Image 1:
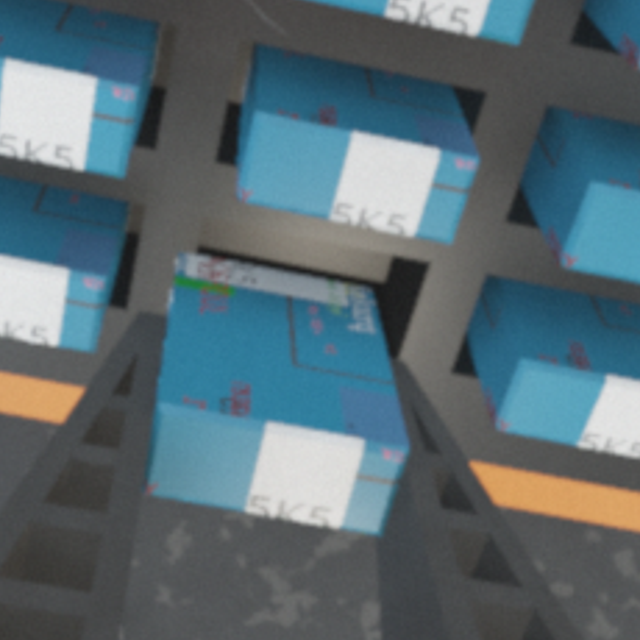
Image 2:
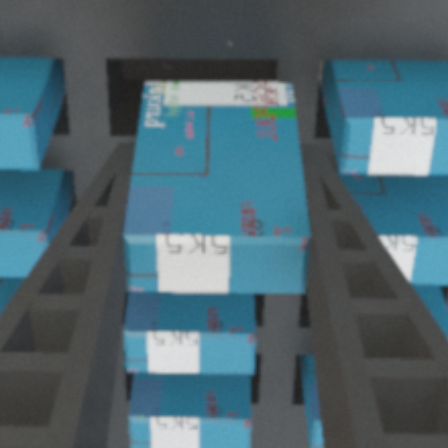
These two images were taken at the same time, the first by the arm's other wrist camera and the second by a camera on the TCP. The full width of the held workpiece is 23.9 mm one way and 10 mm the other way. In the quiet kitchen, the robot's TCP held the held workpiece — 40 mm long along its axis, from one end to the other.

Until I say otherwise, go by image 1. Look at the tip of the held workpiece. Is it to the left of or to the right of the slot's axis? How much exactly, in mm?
Left, 5 mm
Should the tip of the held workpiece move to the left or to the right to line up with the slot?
Right
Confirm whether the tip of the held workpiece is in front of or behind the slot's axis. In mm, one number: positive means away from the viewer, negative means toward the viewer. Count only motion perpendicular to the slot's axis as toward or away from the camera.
0
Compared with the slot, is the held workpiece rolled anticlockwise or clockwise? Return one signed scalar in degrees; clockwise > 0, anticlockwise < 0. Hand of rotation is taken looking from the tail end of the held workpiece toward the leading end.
0
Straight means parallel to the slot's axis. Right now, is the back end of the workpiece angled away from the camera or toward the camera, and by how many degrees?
Toward the camera, 5 degrees
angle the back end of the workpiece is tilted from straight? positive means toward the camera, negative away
+5°
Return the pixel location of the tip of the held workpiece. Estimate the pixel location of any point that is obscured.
(267, 305)
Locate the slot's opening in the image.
(303, 292)
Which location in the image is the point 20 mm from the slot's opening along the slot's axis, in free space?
(307, 374)
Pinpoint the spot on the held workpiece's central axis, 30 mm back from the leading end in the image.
(271, 423)
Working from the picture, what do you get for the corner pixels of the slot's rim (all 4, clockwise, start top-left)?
(203, 216), (431, 262), (397, 363), (181, 321)
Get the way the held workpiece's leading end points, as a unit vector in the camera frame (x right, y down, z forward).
[0.02, -0.46, 0.89]
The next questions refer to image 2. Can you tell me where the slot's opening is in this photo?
(191, 98)
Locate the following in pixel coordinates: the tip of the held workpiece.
(218, 106)
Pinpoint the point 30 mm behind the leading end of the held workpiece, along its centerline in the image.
(216, 220)
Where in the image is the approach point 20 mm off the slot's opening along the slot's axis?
(187, 158)
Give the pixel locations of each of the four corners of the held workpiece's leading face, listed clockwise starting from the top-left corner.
(150, 83), (286, 84), (284, 128), (152, 127)
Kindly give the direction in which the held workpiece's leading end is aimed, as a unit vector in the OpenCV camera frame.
[0.04, -0.60, 0.80]
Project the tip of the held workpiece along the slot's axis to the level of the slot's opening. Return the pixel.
(218, 95)
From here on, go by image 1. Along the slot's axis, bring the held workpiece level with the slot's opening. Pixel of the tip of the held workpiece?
(267, 290)
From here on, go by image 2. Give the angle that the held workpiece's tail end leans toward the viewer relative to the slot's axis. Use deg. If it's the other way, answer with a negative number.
-5
